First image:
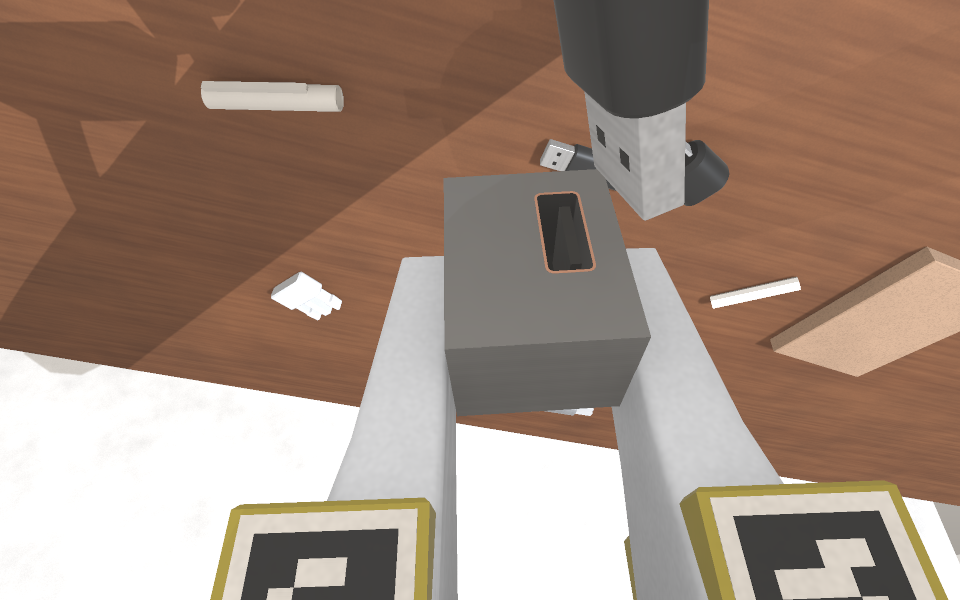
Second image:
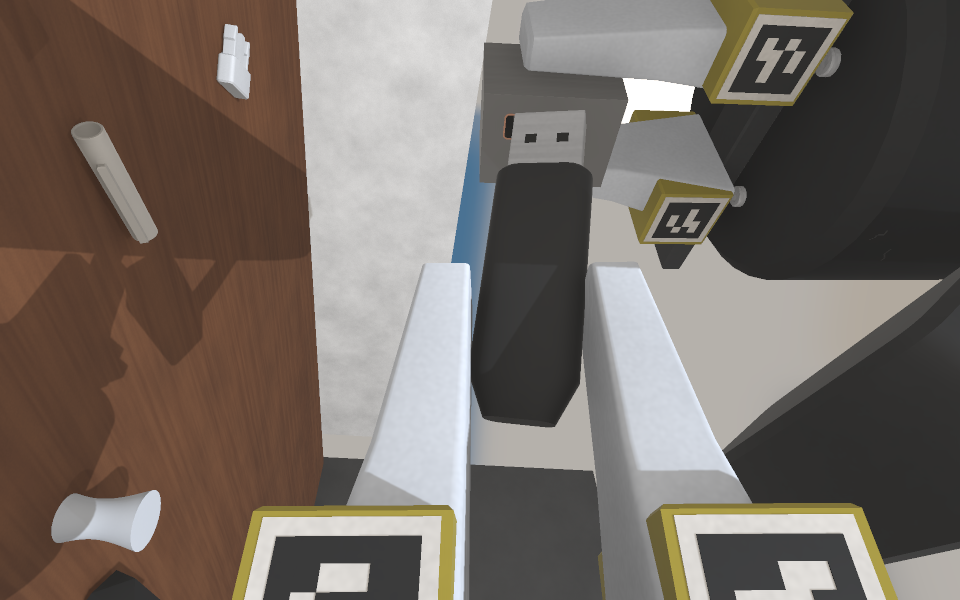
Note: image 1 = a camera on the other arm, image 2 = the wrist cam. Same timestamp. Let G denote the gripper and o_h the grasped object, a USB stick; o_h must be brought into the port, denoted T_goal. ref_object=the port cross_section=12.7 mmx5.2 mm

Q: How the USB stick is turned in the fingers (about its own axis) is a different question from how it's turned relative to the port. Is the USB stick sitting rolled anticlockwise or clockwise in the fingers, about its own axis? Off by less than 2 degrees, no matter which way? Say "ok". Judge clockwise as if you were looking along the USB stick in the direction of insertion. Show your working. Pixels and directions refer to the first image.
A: Across its leading end, its midline runs from [616, 192] to [655, 177]
Square in the fingers, that would run from [615, 190] to [656, 179]
So it's rolled about 12° anticlockwise
Final answer: Anticlockwise

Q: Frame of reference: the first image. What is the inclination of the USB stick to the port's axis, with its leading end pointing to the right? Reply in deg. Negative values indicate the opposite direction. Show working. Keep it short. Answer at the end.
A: Leading end at [636, 185]
10 mm back along its center line: [630, 99]
If it were straight, that would be at [658, 101]
The difference has a component of 28.2 px to the left
At about 10.96 px/mm, that's 28.2 / 10.96 = 2.6 mm
Its tail end leans asin(2.6 / 10) = 15° that way, so its leading end points to the right
Final answer: 15

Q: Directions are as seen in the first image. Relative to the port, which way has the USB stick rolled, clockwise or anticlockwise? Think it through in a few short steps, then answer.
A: Across its leading end, its midline runs from [616, 192] to [655, 177]
Matched to the port, that would run from [615, 190] to [657, 179]
So it's rolled about 14° anticlockwise
Final answer: Anticlockwise

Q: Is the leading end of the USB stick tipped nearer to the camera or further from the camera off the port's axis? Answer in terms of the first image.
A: Nearer

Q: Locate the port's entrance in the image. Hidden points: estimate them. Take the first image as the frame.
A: [563, 229]

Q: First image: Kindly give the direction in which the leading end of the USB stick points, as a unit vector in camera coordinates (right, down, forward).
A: [0.26, 0.65, 0.71]

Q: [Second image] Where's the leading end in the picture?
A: [550, 119]

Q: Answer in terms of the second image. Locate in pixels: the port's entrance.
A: [538, 128]

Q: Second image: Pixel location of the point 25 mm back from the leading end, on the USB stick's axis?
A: [537, 248]

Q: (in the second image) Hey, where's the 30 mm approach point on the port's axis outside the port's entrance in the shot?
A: [549, 247]

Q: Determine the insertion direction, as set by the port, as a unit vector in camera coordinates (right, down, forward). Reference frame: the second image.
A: [0.00, -0.83, 0.56]

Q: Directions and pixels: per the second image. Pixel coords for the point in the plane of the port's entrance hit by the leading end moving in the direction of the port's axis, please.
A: [547, 95]

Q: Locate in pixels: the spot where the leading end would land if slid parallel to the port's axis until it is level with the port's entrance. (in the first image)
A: [623, 231]
